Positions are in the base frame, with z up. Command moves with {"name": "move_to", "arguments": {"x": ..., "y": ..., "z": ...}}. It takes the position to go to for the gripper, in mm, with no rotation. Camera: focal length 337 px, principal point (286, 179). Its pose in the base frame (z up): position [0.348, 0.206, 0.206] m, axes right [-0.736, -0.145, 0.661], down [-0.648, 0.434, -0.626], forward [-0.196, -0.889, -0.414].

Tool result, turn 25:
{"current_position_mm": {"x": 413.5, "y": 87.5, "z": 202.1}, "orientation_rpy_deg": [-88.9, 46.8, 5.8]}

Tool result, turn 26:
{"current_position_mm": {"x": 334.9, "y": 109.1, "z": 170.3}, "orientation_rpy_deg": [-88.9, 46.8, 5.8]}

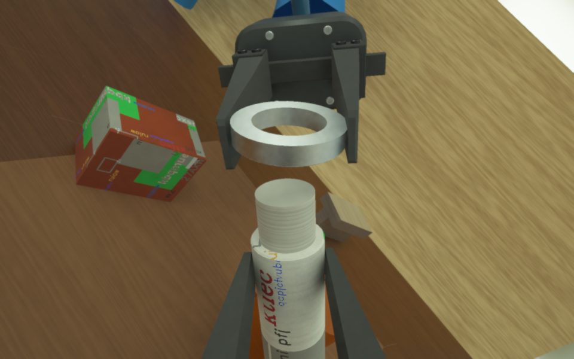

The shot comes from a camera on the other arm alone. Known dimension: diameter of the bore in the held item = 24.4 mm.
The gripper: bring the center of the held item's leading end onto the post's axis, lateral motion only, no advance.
{"name": "move_to", "arguments": {"x": 336.8, "y": 107.1, "z": 168.4}}
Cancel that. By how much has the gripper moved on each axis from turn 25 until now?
{"x": -78.6, "y": 21.6, "z": -31.8}
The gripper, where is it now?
{"x": 334.9, "y": 109.1, "z": 170.3}
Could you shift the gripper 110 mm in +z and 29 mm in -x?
{"name": "move_to", "arguments": {"x": 305.9, "y": 109.1, "z": 280.3}}
